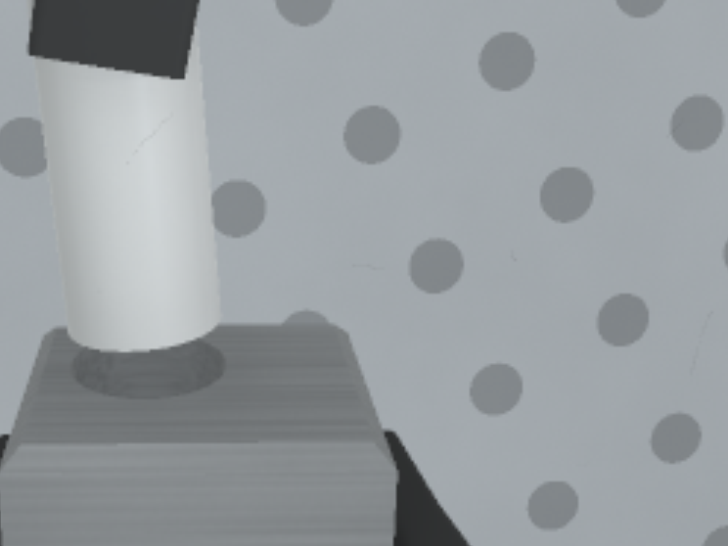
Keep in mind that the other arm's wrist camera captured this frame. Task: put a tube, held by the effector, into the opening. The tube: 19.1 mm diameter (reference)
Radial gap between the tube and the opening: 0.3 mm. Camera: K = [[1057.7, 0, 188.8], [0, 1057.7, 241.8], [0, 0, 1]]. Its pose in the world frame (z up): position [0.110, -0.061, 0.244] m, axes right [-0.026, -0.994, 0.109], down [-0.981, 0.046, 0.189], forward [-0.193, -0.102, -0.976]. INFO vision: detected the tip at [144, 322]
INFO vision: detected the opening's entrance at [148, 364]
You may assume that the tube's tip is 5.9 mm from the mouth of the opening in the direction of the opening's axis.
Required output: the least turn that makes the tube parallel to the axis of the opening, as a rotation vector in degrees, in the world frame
[0, -3, -4]
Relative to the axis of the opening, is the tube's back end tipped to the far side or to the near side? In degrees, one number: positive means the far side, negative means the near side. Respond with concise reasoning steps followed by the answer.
If it were straight, the tube would be seen about 68° from end-on
It's seen about 70° from end-on
Its back end leans 70 - 68 = 2° to the far side, so its tip points to the near side
Answer: 2
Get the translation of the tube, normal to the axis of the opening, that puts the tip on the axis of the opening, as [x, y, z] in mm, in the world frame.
[0.0, -0.4, -0.4]
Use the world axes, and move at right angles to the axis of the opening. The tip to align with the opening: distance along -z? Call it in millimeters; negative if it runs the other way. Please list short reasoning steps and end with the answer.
Move right ≈ 0.4 mm, along [-0.01, -1.00, 0.06]
Move to the far side ≈ 0.4 mm, along [0.12, -0.06, -0.99]
z: 0.4 × 0.06 + 0.4 × -0.99 = -0.4 mm
Answer: 0.4
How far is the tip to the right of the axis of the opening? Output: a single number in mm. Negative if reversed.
-0.4
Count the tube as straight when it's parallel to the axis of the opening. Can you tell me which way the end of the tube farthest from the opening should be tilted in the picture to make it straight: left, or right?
Right
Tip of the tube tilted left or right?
Right
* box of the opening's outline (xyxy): [70, 333, 226, 398]
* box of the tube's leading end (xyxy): [68, 296, 220, 351]
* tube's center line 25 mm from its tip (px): [124, 124]
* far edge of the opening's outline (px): [147, 333]
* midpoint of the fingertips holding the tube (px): [104, 43]
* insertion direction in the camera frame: [0.01, 0.95, 0.31]
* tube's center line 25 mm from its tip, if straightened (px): [139, 124]
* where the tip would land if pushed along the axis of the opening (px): [145, 365]
